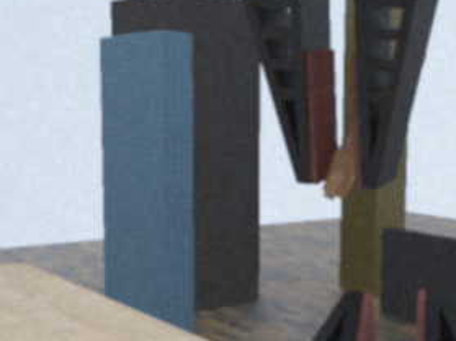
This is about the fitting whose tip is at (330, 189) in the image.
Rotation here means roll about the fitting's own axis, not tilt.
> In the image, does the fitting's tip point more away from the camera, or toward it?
toward
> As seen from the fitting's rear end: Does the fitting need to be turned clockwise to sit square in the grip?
yes
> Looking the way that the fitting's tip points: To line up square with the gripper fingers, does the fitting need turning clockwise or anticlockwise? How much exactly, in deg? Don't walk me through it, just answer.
clockwise, 29 degrees
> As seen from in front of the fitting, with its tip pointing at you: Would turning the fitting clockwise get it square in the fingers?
no
